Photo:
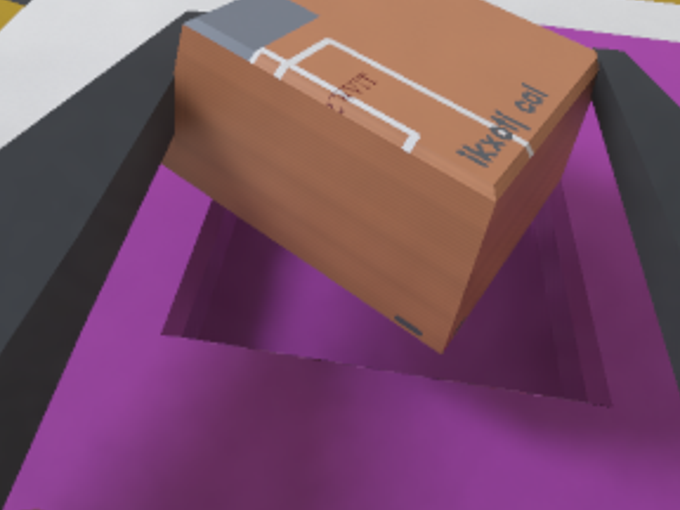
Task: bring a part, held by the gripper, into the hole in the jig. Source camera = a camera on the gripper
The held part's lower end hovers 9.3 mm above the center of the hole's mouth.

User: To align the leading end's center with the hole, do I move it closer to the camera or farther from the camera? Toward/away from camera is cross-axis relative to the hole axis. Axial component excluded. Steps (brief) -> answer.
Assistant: Leading end at (371, 176), hole at (392, 218)
Gap along the axis ≈ 9.3 mm
Pushed straight in, it lands at (365, 232)
Its miss has a component of 18.4 px closer to the camera
Scale that way ≈ 4.83 px/mm
Offset = 18.4 / 4.83 = 3.8 mm
=> Farther

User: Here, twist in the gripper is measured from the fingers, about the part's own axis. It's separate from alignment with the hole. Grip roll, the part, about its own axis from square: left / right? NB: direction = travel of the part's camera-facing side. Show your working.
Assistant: Across its leading end, its midline runs from (259, 109) to (501, 254)
Square in the fingers, that would run from (233, 140) to (511, 212)
So it's rolled about 26° left
=> Left

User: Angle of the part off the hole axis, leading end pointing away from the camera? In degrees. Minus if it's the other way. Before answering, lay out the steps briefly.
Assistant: If it were straight, the part would be seen about 53° from end-on
It's seen about 53° from end-on
Its top leans 53 - 53 = 0°
=> 0

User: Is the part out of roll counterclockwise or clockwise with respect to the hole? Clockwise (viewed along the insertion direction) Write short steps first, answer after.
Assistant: Across its leading end, its midline runs from (259, 109) to (501, 254)
Matched to the hole, that would run from (233, 140) to (511, 212)
So it's rolled about 26° clockwise
=> Clockwise

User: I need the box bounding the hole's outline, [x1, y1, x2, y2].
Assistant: [182, 105, 591, 389]

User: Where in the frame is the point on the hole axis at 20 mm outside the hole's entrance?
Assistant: (408, 97)

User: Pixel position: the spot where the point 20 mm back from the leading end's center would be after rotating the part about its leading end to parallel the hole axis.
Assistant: (387, 45)
